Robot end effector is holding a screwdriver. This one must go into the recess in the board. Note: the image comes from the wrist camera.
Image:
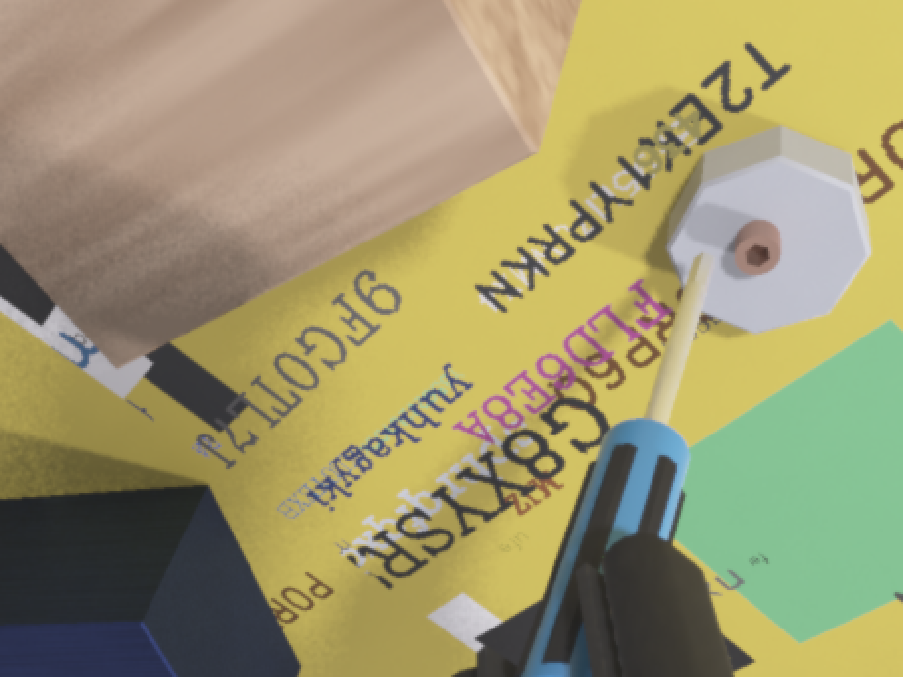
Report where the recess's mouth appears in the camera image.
(757, 256)
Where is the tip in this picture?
(704, 261)
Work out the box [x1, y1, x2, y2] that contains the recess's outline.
[744, 244, 769, 266]
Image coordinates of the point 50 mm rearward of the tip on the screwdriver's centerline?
(652, 430)
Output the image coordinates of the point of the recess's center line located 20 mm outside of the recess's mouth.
(755, 317)
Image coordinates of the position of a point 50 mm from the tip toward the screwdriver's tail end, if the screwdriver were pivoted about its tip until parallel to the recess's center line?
(690, 434)
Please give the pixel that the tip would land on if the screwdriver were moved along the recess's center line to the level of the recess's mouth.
(706, 243)
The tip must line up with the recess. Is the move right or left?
Right
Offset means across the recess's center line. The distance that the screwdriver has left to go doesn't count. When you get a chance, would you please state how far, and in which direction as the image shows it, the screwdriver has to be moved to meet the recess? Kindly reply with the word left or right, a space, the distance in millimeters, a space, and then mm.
right 9.5 mm
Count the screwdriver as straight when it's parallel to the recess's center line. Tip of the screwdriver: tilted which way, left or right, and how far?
7° to the right
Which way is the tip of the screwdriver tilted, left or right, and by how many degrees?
Right, 7 degrees
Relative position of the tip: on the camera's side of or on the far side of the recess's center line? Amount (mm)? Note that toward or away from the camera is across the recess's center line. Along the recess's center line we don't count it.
Camera's side, 2.8 mm
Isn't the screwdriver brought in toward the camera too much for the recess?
Yes
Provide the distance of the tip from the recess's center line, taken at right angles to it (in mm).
9.9 mm
